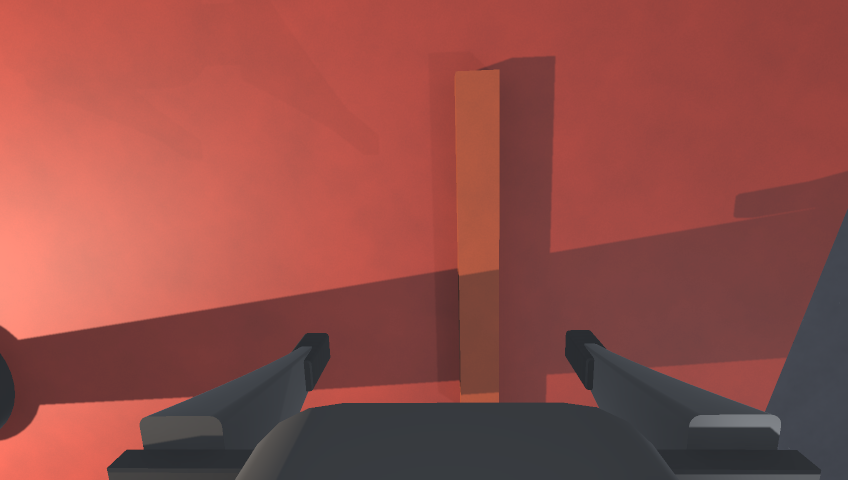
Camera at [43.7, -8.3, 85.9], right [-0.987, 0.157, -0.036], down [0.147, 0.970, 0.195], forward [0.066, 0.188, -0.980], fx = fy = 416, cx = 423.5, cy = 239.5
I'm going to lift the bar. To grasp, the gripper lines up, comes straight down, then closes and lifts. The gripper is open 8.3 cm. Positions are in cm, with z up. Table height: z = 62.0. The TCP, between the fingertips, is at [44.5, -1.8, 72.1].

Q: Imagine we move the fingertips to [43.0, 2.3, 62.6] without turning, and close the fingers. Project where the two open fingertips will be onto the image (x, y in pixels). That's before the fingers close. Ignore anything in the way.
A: [408, 336] and [548, 334]

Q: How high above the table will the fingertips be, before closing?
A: 0.6 cm

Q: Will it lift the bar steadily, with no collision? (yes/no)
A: yes

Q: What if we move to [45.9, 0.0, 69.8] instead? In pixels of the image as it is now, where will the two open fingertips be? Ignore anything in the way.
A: [319, 364] and [517, 363]

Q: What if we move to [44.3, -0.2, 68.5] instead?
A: [361, 342] and [548, 340]
